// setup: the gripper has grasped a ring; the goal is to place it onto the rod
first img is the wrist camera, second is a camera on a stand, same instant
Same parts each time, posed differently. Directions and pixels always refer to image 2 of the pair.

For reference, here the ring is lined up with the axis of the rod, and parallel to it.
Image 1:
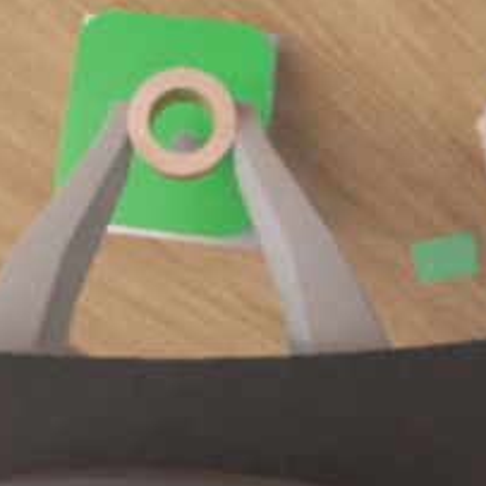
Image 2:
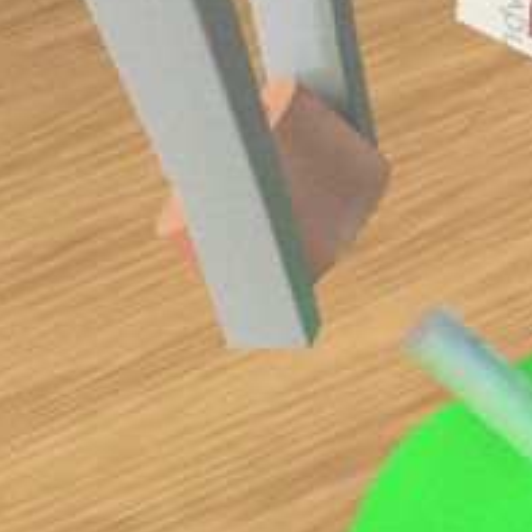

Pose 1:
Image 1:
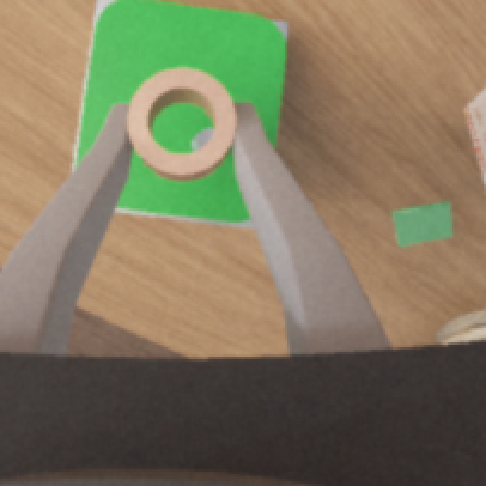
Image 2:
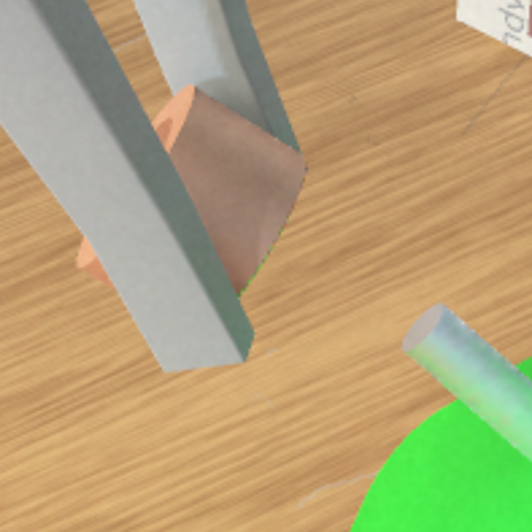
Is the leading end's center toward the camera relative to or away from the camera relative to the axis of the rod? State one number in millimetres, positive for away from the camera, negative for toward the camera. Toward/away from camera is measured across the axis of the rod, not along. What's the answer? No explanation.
-7
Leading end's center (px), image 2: (247, 246)
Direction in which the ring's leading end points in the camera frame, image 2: [0.82, 0.51, 0.24]

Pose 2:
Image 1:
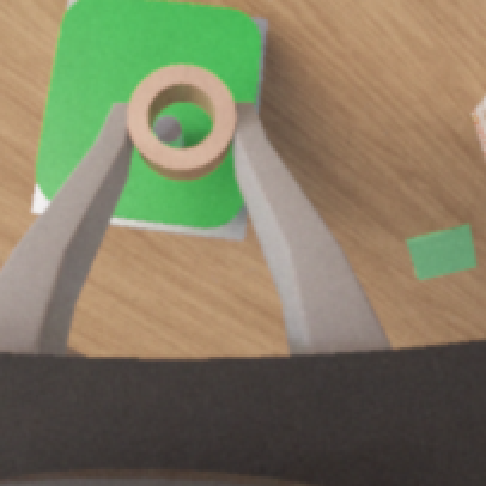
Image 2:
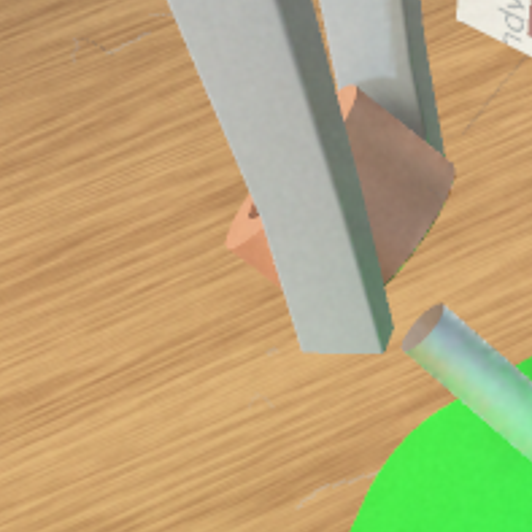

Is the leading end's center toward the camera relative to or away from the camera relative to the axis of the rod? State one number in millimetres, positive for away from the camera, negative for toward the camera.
2
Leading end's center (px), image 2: (390, 244)
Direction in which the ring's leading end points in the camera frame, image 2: [0.77, 0.60, 0.22]

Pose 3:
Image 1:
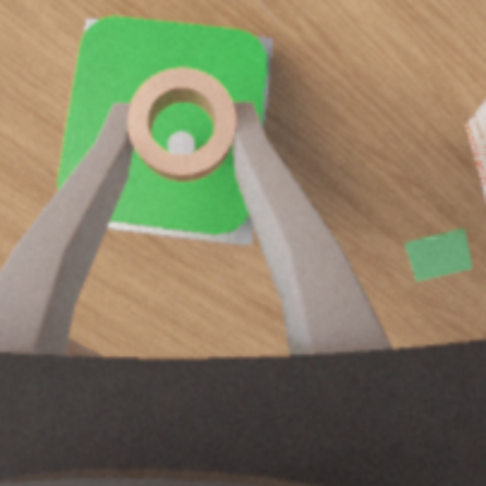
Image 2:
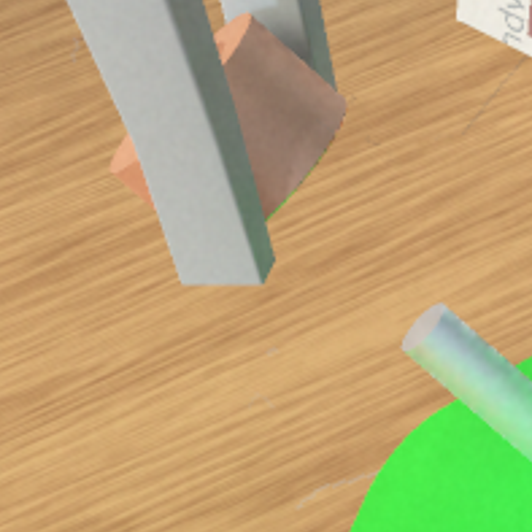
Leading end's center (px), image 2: (277, 178)
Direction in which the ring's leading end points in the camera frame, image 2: [0.73, 0.63, 0.25]

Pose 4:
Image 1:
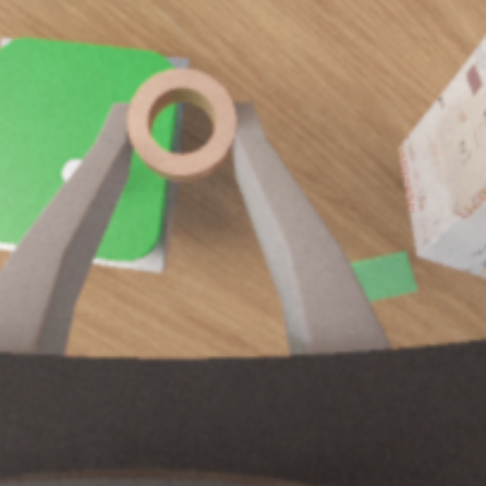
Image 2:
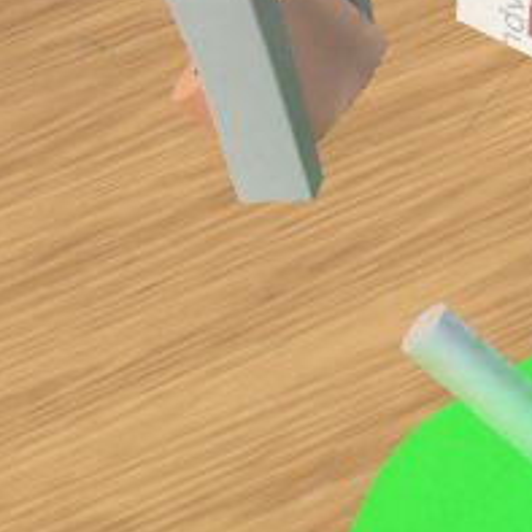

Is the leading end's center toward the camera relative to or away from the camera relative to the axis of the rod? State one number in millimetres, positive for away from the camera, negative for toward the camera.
32
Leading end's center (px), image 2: (323, 106)
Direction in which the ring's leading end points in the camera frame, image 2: [0.73, 0.63, 0.25]
